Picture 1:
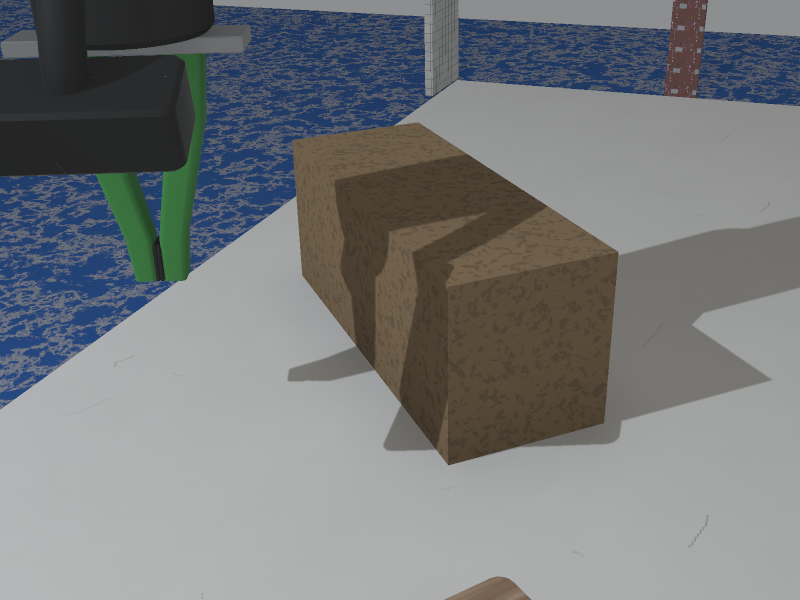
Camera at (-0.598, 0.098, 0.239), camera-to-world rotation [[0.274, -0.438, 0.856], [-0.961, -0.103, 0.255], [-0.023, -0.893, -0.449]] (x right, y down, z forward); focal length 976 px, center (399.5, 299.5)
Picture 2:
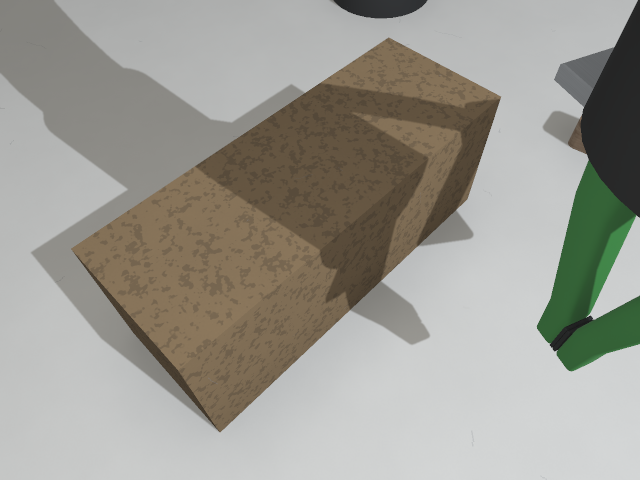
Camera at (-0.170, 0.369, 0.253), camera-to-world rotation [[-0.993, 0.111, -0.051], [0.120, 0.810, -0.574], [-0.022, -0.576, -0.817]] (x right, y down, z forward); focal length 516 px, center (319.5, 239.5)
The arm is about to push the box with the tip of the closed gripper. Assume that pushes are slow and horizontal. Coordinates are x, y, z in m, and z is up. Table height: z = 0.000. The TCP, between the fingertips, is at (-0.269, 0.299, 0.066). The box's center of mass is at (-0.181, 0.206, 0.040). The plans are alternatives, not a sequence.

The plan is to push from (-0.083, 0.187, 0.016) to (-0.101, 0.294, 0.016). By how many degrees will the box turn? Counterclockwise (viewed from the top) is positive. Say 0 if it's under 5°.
24

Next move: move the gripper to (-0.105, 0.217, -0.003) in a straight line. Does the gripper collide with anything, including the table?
Yes

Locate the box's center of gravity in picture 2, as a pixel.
(311, 218)

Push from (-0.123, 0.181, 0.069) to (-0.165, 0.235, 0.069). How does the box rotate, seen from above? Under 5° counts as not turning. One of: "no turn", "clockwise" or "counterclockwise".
counterclockwise

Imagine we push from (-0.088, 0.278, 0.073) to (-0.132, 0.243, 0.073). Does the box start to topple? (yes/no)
no

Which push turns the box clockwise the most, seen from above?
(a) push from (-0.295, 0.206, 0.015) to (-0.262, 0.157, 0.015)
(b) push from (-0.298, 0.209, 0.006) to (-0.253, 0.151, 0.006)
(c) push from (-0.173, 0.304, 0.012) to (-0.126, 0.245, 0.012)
(c)

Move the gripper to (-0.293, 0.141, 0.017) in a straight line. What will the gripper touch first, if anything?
The box
